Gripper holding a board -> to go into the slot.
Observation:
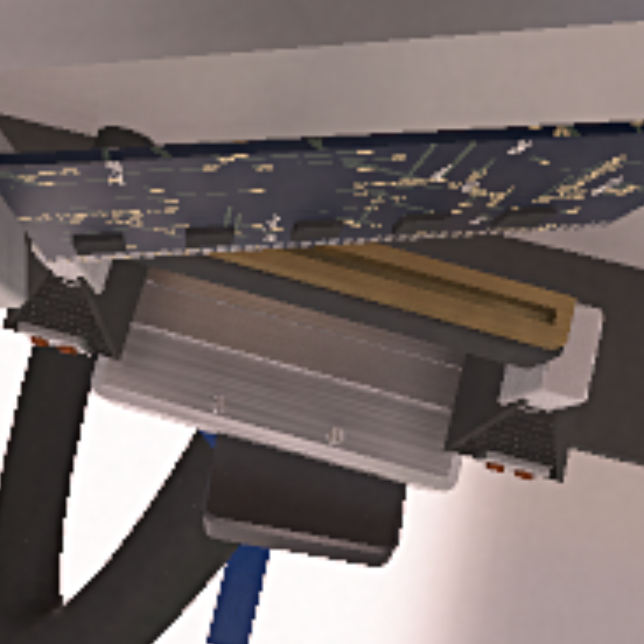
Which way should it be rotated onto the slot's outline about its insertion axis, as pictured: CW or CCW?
CW
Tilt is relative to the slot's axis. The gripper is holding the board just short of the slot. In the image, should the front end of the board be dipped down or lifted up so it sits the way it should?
down
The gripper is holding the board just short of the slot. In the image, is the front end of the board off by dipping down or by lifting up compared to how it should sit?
up
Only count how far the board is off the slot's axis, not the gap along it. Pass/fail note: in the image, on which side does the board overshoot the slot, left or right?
Left
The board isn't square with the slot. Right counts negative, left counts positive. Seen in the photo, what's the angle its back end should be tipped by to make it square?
4°
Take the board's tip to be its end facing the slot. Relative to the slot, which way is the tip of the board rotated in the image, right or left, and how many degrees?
Left, 4 degrees
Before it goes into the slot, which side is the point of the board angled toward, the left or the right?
It's angled toward the left.
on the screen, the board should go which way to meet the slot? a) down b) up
b
